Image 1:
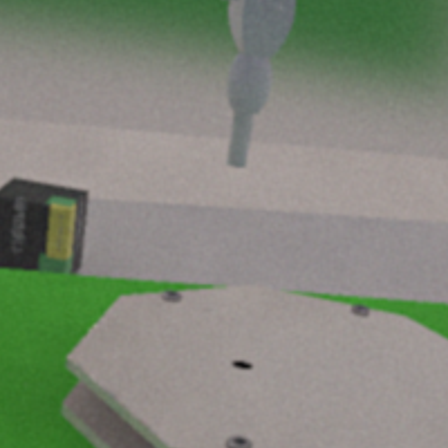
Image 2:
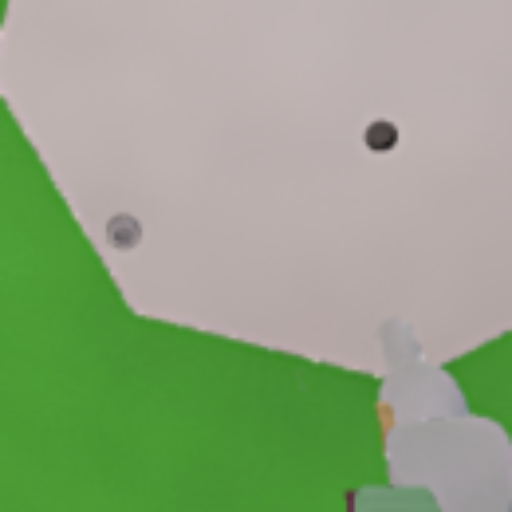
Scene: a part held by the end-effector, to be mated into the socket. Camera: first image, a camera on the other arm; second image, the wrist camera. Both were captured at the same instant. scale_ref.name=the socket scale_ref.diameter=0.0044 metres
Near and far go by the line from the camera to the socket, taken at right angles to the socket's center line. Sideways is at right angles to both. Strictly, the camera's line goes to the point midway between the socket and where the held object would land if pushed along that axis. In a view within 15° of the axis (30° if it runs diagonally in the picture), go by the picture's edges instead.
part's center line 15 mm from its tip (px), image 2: (423, 411)
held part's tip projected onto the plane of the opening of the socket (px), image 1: (206, 351)
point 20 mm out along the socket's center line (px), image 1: (259, 271)
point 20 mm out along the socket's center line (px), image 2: (410, 198)
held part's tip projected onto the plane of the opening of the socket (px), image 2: (341, 187)
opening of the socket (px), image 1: (242, 365)
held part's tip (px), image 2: (394, 333)
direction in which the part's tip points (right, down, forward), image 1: [-0.15, 0.89, 0.43]
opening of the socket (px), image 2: (381, 136)

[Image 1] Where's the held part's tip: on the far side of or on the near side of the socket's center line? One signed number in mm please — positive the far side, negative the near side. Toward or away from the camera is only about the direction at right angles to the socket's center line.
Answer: 3.8
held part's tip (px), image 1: (236, 165)
